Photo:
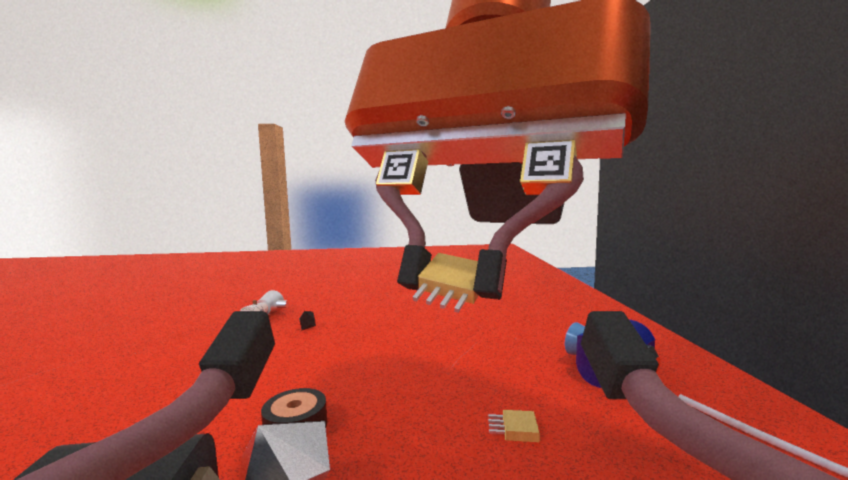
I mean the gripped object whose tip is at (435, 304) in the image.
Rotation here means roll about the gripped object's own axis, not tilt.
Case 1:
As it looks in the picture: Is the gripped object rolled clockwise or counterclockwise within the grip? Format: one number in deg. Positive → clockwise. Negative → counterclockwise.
9

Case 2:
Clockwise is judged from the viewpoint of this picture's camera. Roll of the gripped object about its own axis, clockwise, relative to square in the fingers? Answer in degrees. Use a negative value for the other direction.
9

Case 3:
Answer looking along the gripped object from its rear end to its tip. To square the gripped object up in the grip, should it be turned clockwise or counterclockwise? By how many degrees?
9° clockwise

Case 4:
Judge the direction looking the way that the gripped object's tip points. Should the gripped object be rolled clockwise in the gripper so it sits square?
yes
